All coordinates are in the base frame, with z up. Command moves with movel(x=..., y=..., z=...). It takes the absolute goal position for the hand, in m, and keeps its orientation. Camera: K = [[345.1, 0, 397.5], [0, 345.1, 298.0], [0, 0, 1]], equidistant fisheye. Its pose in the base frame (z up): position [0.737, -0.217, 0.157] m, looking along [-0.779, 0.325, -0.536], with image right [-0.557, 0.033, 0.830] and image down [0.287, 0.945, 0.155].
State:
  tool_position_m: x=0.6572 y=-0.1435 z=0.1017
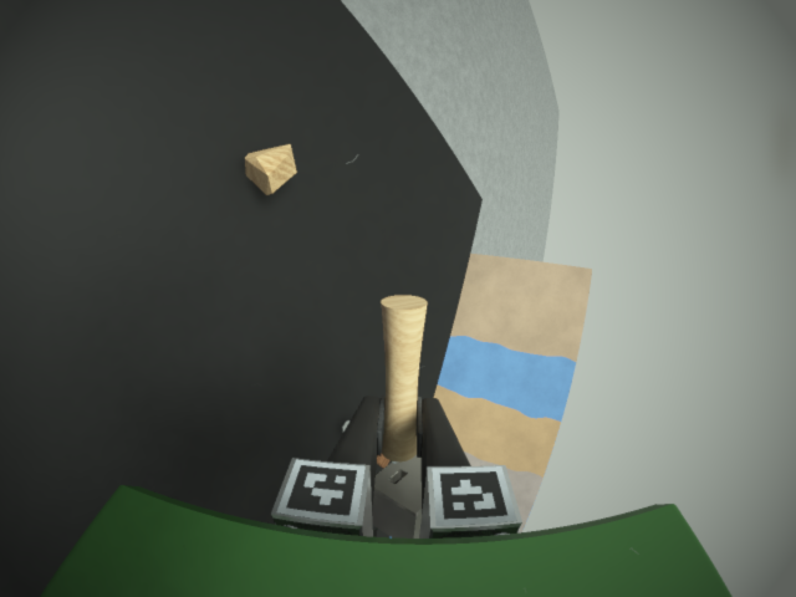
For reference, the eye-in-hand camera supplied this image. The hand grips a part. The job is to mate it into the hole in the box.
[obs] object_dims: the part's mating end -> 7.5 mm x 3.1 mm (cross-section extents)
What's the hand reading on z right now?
0.1017 m
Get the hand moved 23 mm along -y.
movel(x=0.6572, y=-0.1665, z=0.1017)
